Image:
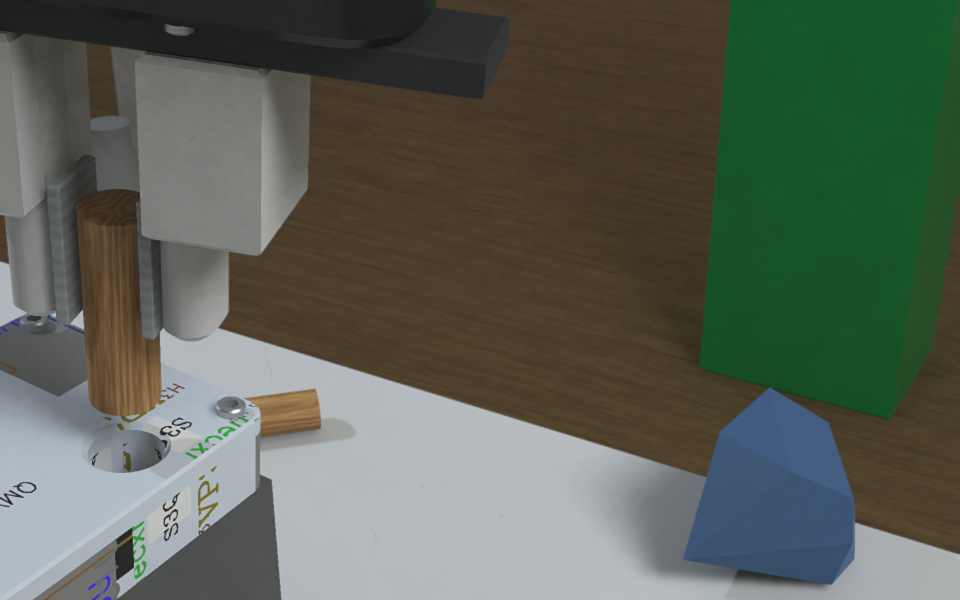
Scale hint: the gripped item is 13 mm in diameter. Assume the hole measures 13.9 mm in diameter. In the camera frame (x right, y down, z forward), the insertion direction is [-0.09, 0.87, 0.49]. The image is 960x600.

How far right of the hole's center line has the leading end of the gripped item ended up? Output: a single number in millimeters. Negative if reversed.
0

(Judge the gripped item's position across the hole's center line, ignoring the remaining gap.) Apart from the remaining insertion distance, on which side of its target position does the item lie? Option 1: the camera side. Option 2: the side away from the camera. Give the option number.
2

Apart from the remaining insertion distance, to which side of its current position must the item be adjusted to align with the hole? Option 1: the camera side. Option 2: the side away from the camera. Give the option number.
1

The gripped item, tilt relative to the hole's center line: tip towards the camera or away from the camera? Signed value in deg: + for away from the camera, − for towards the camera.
+3

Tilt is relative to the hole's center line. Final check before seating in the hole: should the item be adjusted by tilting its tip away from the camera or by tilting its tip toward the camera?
It should be adjusted by tilting its tip 3° toward the camera.

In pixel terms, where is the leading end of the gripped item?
(125, 394)

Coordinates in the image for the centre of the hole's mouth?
(126, 446)

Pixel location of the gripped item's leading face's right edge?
(161, 392)

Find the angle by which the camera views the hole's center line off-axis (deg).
55°

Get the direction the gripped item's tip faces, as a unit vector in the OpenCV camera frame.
[-0.10, 0.84, 0.53]

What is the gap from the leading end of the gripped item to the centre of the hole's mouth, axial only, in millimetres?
9 mm

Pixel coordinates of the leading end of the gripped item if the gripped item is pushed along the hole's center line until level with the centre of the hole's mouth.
(127, 433)

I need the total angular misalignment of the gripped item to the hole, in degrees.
3°

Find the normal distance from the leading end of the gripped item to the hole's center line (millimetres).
4 mm
